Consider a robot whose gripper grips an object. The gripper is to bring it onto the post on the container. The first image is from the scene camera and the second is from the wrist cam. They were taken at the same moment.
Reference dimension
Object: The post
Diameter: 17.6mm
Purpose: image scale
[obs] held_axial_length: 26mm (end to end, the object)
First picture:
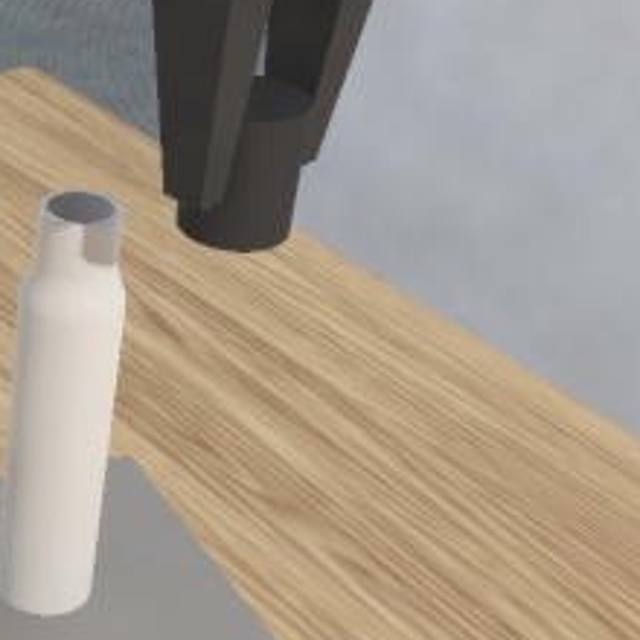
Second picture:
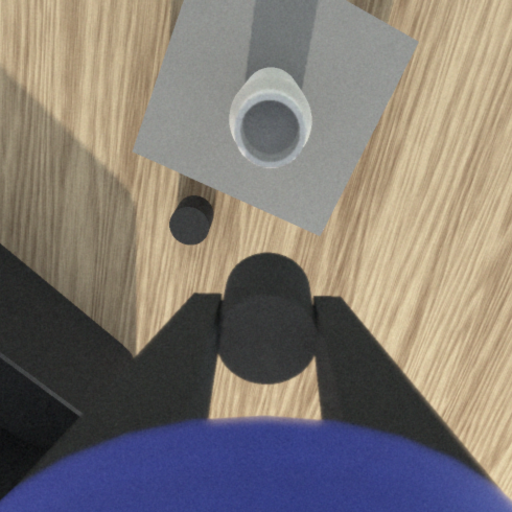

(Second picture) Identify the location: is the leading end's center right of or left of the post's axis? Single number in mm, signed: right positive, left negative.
-1.5
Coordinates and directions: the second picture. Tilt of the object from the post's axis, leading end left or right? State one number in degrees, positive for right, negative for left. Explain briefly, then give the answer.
Leading end at (268,292)
20 mm back along its center line: (267,328)
If it were straight, that would be at (267,328)
The difference has a component of 0.0 px right
At about 4.53 px/mm, that's 0.0 / 4.53 = 0.0 mm
Its tail end leans asin(0.0 / 20) = 0° that way
=> 0
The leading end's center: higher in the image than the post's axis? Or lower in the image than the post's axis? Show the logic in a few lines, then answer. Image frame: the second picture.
Leading end at (268,292), post at (270,131)
Gap along the axis ≈ 10.7 mm
Pushed straight on, it lands at (268,276)
Its miss has a component of 144.1 px down in the image
Scale that way ≈ 3.83 px/mm
Offset = 144.1 / 3.83 = 37.6 mm
=> lower
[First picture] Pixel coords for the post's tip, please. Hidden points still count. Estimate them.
(81,207)
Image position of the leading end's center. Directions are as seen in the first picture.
(232,226)
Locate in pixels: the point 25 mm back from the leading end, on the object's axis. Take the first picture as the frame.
(251,103)
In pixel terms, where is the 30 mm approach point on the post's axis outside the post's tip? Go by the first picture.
(95,70)
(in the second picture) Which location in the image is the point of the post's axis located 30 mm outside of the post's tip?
(269,153)
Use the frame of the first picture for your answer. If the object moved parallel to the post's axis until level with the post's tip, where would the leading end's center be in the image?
(224,276)
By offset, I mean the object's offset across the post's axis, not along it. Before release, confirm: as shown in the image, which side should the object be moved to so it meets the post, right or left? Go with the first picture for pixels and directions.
Left
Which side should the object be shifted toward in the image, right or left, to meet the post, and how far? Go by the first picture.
Left, 29.9 mm
